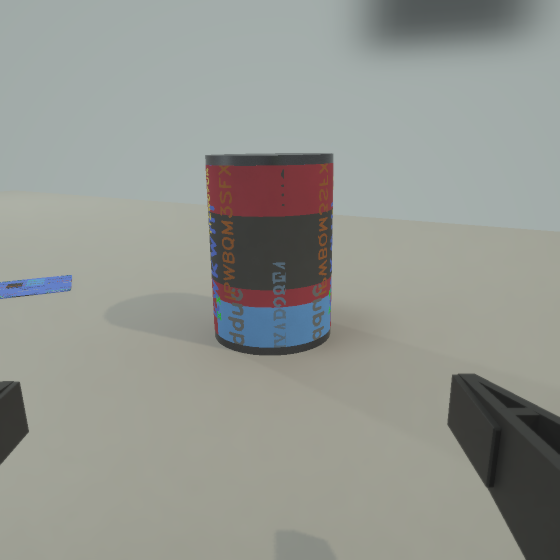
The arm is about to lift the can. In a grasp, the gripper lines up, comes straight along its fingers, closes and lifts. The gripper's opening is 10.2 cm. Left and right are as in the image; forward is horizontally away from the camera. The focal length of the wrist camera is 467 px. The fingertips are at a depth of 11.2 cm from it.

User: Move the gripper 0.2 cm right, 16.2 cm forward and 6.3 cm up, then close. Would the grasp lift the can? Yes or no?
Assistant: No
